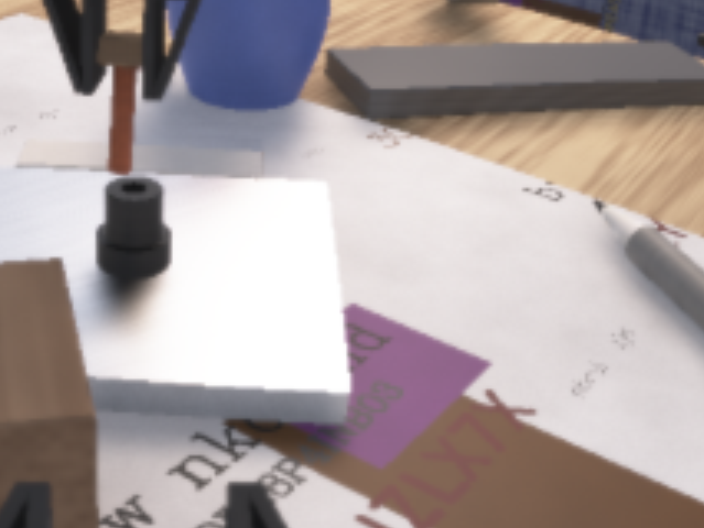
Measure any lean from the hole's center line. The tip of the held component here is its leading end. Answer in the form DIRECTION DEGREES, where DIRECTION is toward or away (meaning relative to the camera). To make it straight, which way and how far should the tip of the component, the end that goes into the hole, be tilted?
away 10.4
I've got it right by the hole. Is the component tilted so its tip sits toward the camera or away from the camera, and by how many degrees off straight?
Tip toward the camera, 10.4°
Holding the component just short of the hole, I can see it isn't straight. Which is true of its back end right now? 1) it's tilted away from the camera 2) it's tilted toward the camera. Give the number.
1
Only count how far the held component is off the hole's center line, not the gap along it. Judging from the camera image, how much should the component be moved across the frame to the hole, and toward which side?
3.2 mm toward the right
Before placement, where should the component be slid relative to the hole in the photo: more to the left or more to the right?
It should be slid more to the right.
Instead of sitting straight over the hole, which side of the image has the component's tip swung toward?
Left
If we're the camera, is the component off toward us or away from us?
toward us
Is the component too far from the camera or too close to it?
Too close to the camera, by 7.9 mm.
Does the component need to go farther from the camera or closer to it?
Farther from the camera, by 7.9 mm.
